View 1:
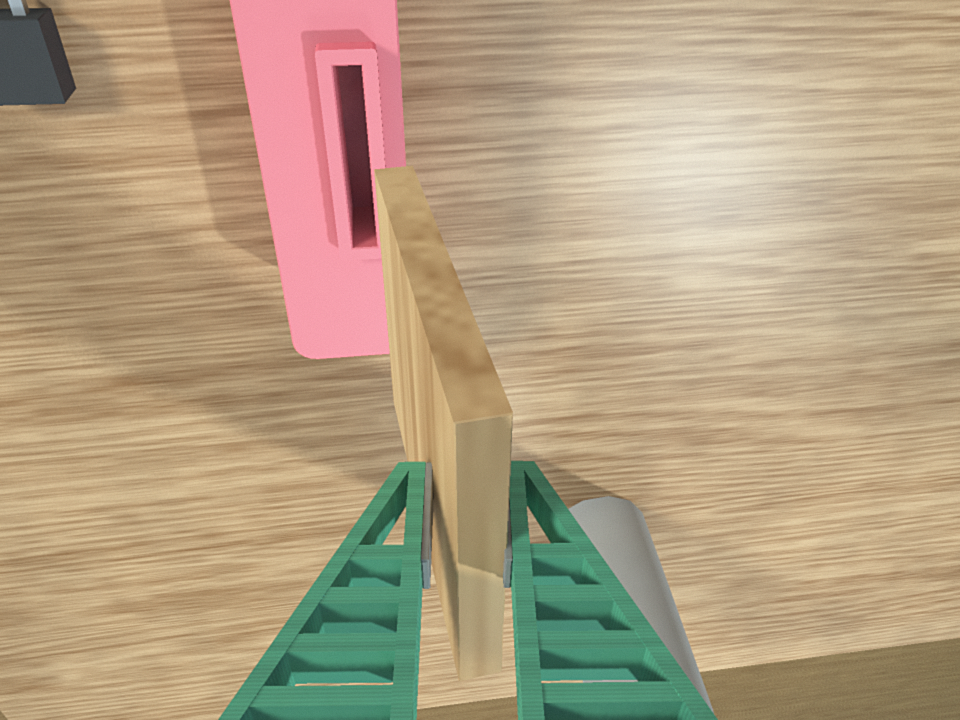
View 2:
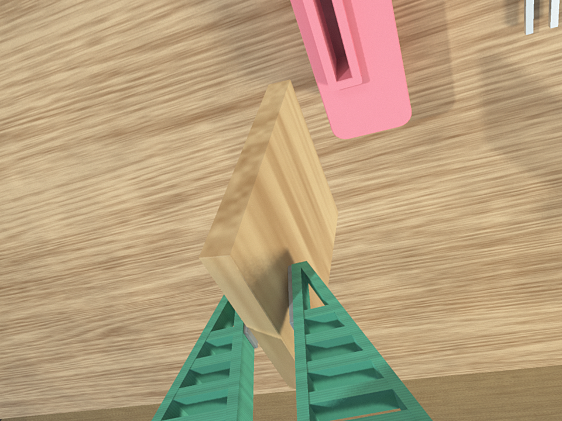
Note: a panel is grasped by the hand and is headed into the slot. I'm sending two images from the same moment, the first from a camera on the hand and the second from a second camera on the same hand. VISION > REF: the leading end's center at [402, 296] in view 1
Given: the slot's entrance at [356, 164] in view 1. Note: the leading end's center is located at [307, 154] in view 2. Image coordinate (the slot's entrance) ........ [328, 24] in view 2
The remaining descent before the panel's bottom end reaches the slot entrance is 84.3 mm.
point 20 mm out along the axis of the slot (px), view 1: [357, 195]
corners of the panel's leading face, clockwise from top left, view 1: [373, 168], [412, 165], [424, 397], [393, 401]
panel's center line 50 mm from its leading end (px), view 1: [453, 473]
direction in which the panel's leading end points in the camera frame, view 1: [-0.24, -0.61, 0.76]
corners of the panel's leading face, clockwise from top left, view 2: [268, 84], [290, 79], [338, 212], [320, 214]
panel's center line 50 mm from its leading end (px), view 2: [279, 272]
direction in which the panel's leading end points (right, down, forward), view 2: [0.18, -0.70, 0.69]
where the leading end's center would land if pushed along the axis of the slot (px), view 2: [314, 51]
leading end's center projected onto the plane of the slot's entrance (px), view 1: [387, 129]
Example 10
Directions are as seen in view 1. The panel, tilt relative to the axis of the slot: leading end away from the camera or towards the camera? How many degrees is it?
away, 1°
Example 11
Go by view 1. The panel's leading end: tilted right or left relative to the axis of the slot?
left
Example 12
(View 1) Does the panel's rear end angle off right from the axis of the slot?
yes
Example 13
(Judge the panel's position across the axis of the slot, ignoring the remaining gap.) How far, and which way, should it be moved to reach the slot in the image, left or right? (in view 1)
9.4 mm left
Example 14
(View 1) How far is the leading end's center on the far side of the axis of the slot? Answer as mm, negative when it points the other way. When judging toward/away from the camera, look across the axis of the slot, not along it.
-10.4
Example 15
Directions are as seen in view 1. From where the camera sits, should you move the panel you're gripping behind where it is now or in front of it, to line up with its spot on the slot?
Behind
